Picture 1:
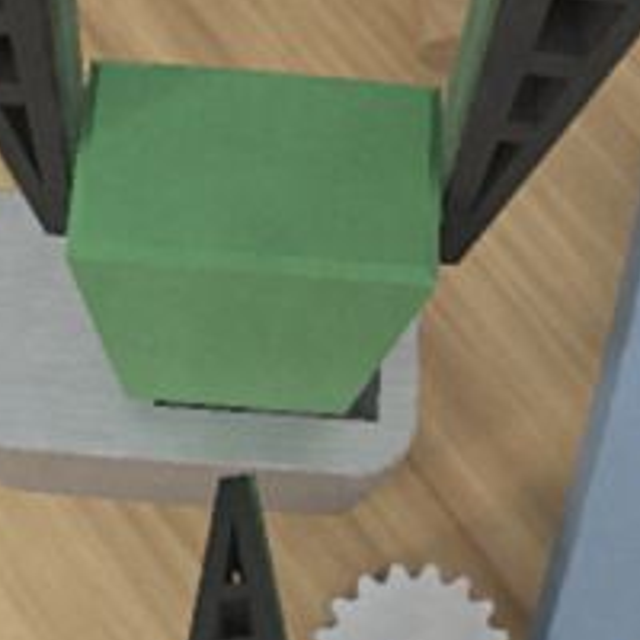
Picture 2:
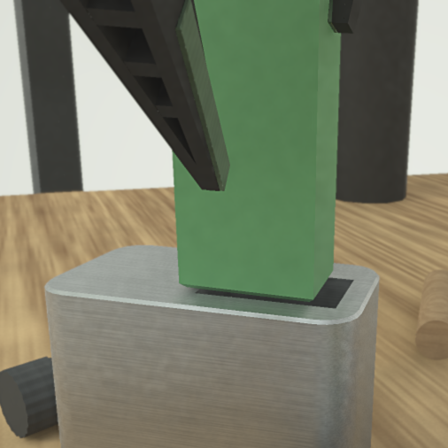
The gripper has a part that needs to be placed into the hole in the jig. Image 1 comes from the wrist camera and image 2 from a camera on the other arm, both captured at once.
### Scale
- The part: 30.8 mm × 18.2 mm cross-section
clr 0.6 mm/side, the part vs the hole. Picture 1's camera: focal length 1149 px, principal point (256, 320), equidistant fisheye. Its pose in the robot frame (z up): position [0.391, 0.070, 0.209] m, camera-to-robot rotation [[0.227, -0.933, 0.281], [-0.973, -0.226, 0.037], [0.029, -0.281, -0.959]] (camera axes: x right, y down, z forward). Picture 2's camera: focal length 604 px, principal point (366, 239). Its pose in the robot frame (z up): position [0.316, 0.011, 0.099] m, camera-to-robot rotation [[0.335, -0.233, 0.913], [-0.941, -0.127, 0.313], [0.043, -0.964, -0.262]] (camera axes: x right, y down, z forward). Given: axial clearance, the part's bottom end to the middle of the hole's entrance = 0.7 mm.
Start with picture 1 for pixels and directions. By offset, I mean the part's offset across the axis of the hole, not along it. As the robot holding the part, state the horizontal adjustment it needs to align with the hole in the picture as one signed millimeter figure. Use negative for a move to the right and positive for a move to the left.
-4.5 mm
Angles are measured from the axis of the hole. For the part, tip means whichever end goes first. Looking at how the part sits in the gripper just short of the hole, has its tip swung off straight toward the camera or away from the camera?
Its tip has swung 3° away from the camera.
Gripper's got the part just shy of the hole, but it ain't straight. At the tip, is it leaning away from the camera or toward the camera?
Away
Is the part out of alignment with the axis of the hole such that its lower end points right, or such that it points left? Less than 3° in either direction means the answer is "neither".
neither
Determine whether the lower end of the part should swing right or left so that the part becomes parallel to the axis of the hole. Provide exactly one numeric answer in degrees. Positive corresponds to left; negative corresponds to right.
-1
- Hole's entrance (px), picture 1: (270, 348)
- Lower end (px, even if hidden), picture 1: (239, 344)
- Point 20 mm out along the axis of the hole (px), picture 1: (277, 307)
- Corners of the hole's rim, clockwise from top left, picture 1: (165, 275), (384, 292), (378, 422), (153, 406)
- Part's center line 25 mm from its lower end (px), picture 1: (244, 300)
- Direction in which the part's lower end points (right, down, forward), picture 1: [-0.04, 0.23, 0.97]
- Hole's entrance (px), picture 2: (278, 286)
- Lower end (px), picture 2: (259, 281)
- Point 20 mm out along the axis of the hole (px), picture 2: (278, 201)
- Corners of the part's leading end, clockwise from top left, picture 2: (186, 287), (216, 263), (327, 276), (309, 301)
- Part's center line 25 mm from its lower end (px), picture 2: (258, 175)
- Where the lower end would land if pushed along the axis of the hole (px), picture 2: (259, 284)
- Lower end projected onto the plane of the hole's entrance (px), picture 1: (239, 345)
